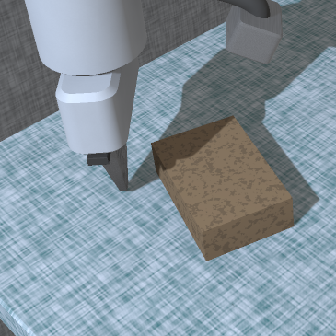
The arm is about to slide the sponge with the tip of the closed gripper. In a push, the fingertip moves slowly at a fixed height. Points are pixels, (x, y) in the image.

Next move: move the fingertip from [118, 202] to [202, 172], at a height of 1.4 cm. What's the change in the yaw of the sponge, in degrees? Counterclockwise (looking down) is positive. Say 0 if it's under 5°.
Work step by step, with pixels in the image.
In the image, it goes mostly right.
The center of mass is at [220, 183].
The push's line passes above the center of mass.
Pushing right, above the center of mass, turns it clockwise.
Answer: -23
